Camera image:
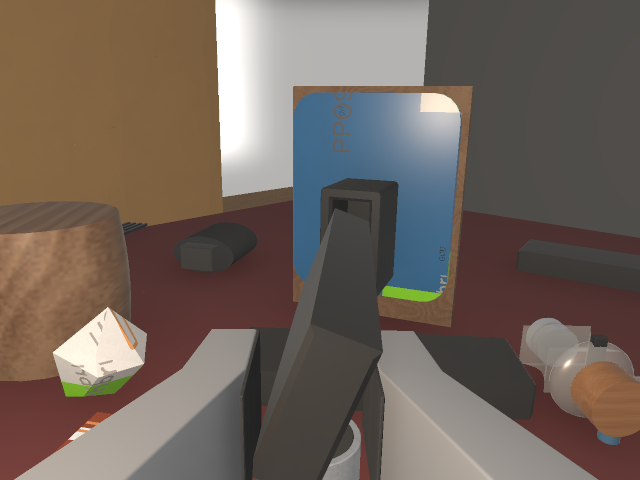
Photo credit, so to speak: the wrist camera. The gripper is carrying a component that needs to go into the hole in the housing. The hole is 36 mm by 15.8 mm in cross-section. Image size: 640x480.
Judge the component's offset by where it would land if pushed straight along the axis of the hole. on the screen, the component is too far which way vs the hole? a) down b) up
b
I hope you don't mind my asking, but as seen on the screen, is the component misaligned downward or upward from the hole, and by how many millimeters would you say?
Upward, 0.9 mm
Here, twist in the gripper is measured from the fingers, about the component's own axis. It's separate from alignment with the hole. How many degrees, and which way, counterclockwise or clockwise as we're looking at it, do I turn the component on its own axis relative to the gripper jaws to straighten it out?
20.4 degrees counterclockwise
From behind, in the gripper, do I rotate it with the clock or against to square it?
against
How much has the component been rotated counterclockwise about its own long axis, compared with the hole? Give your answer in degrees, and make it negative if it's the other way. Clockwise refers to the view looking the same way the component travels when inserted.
-20.4
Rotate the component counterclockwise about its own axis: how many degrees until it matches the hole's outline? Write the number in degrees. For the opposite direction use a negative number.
20.4
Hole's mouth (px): [348, 244]
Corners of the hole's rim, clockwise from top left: [331, 199], [369, 202], [365, 288], [329, 283]
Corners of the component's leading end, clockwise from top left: [337, 211], [364, 222], [333, 295], [307, 285]
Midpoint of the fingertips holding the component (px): [312, 378]
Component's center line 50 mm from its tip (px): [327, 306]
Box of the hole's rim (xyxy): [329, 199, 369, 288]
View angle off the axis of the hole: 23.3°
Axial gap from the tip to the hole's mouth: 18.6 mm
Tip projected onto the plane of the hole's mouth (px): [350, 242]
